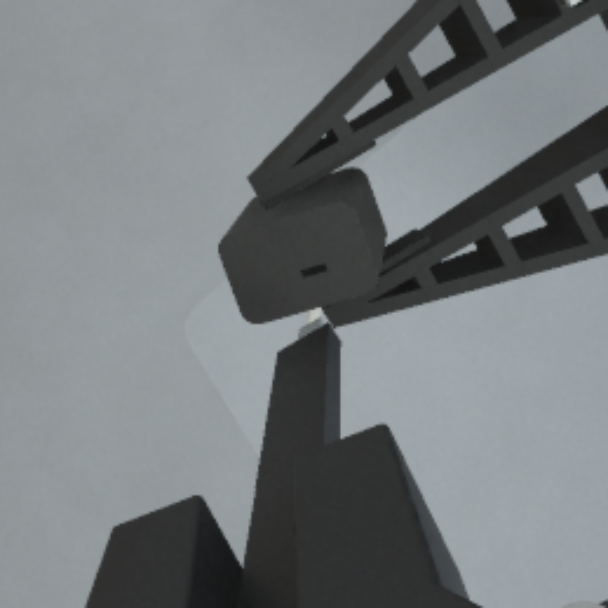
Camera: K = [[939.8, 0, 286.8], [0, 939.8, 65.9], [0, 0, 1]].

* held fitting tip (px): [311, 324]
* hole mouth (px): [314, 270]
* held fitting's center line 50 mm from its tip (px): [294, 518]
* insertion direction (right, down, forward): [0.16, -0.13, 0.98]
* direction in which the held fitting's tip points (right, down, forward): [0.06, -0.13, 0.99]
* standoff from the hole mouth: 9.1 mm
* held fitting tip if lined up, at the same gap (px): [306, 291]
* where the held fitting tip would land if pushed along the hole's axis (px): [318, 302]
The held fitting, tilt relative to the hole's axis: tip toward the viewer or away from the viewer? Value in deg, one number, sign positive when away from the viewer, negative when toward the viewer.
+2
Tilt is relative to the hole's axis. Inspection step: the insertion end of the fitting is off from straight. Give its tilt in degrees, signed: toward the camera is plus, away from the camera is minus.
-2°
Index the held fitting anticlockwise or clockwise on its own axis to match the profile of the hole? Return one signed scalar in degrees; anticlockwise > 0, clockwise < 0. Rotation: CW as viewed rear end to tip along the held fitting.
-13
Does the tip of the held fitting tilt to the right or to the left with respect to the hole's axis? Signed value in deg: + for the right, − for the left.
-5
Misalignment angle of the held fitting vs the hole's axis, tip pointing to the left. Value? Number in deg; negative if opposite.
+5
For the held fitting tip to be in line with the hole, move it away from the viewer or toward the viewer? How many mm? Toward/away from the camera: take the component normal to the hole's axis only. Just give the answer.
toward, 4.9 mm
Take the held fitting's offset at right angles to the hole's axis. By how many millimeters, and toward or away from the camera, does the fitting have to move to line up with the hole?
4.9 mm toward the camera.
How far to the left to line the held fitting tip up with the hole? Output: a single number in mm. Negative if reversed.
+2.5
